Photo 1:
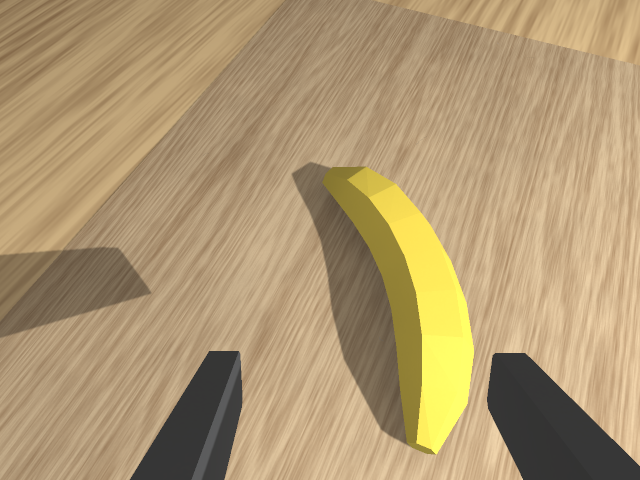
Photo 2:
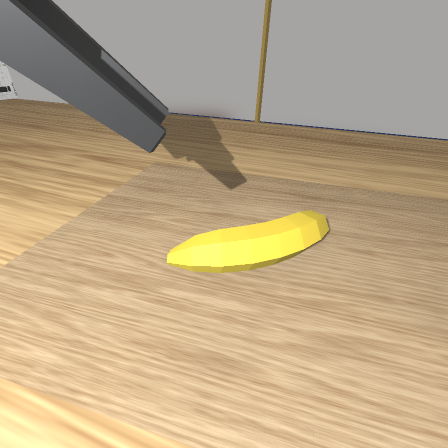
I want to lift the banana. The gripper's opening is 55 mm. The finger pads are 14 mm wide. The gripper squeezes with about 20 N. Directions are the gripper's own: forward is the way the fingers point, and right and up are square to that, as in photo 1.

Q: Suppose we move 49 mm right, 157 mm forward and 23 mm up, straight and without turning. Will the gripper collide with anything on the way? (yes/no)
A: yes

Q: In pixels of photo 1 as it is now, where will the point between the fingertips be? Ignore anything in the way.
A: (432, 170)

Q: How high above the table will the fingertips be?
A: 4 mm

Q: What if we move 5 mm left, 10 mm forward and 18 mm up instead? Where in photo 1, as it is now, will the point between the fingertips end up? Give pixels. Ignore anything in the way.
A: (343, 283)

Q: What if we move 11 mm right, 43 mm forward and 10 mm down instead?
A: (386, 325)

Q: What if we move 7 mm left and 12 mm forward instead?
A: (334, 348)

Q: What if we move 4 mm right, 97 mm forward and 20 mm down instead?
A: (353, 288)

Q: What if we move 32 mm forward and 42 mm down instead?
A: (351, 434)

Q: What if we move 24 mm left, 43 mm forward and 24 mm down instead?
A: (277, 364)

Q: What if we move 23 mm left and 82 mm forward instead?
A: (286, 256)
